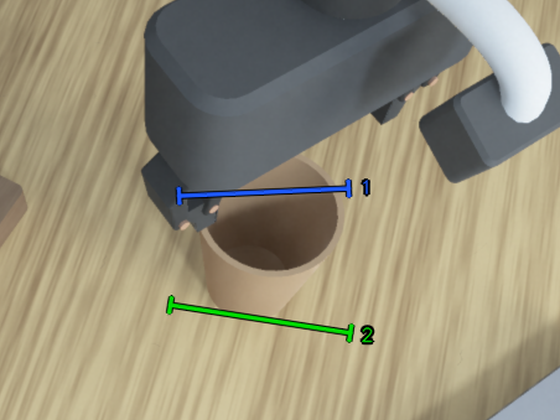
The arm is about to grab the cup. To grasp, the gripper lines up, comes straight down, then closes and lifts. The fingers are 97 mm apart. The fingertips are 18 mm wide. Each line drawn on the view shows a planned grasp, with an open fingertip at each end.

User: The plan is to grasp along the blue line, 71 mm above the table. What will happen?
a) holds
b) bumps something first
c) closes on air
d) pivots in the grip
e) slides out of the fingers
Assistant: a
